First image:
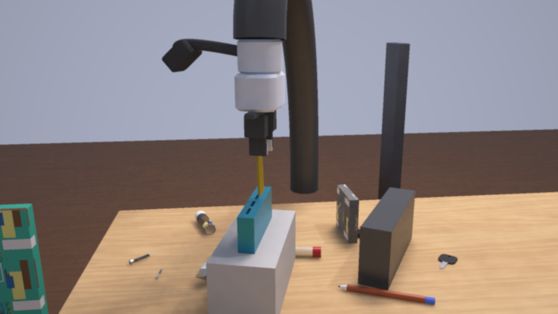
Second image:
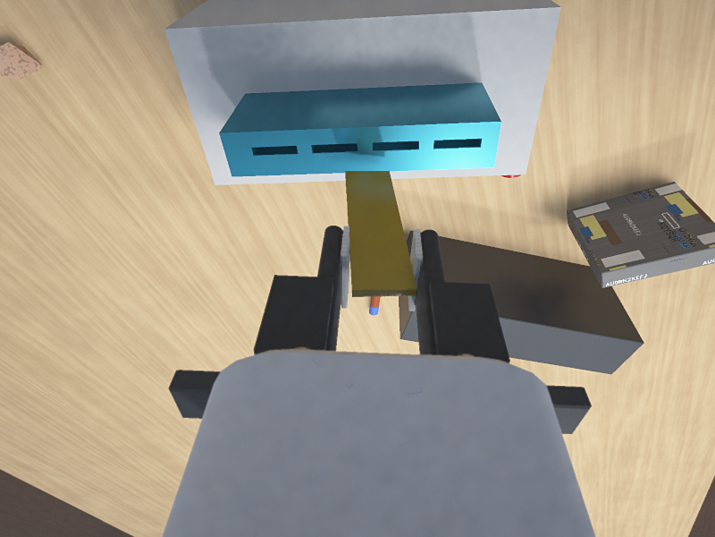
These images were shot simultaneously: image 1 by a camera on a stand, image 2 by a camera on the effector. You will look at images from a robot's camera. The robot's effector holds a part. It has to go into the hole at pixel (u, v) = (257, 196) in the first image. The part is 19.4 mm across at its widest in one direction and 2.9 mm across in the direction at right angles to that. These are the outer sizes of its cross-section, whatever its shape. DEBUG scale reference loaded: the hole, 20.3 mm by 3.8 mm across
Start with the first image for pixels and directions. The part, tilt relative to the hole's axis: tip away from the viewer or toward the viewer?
Toward

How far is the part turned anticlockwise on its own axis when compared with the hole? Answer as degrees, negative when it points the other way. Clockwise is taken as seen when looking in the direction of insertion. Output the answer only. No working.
-5

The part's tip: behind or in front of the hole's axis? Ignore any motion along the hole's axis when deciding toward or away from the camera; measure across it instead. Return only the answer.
In front

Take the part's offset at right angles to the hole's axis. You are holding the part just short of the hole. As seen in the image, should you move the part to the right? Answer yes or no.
No

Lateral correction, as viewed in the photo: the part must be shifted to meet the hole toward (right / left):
Left
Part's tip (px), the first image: [260, 193]
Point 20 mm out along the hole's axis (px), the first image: [256, 182]
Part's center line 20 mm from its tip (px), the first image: [260, 179]
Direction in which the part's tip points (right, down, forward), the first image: [0.03, 0.99, 0.16]
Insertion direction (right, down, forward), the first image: [0.00, 0.97, 0.26]
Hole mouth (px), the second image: [395, 146]
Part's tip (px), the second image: [367, 173]
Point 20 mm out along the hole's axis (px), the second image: [396, 168]
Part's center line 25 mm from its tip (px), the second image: [371, 202]
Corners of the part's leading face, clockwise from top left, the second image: [345, 170], [389, 170], [389, 176], [345, 176]
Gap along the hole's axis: 9 mm
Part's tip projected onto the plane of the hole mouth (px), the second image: [367, 163]
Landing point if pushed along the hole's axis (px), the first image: [261, 200]

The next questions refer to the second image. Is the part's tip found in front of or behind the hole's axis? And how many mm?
8 mm behind
